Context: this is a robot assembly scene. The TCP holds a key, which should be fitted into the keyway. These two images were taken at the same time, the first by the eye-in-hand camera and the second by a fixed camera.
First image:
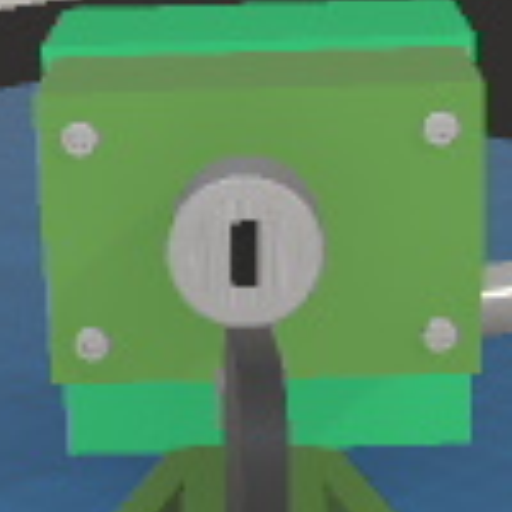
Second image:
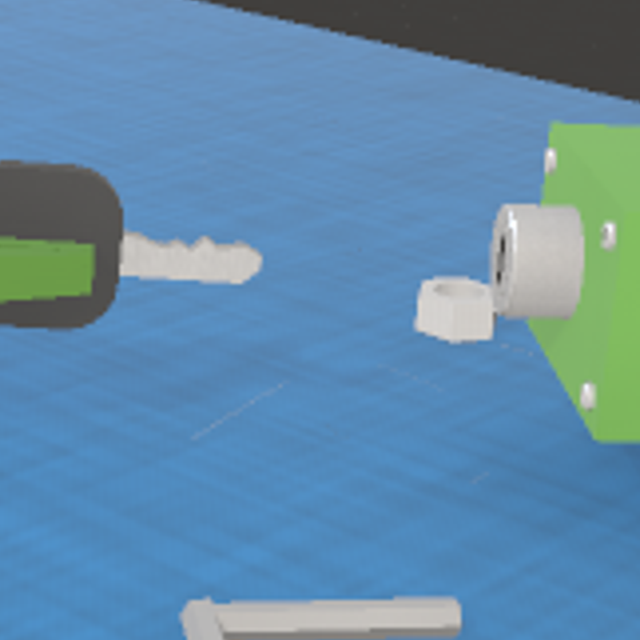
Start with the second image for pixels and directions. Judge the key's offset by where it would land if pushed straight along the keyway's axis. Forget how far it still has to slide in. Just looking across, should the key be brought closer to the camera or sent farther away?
closer
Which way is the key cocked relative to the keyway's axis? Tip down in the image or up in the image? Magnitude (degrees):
down, 2°
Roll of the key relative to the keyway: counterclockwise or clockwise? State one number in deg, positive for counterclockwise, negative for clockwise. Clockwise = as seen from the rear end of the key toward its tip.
-2
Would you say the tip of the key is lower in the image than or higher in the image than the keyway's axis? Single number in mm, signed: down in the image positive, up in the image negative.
+2
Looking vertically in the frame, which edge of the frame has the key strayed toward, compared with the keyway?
The bottom edge
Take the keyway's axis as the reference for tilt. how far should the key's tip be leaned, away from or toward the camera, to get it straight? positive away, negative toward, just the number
-5°
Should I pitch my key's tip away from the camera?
No.
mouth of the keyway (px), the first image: (244, 254)
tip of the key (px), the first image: (229, 381)
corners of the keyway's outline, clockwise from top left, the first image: (229, 221), (257, 220), (259, 286), (231, 287)
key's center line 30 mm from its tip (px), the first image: (248, 474)
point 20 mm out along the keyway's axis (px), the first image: (243, 301)
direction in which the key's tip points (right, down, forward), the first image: [-0.07, -0.28, 0.96]
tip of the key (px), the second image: (259, 261)
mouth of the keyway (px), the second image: (501, 260)
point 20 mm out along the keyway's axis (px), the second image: (384, 255)
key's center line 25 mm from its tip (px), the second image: (111, 251)
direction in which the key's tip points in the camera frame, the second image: [0.98, 0.05, 0.19]
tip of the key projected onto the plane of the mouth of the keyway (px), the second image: (498, 269)
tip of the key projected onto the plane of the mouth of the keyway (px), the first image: (233, 272)
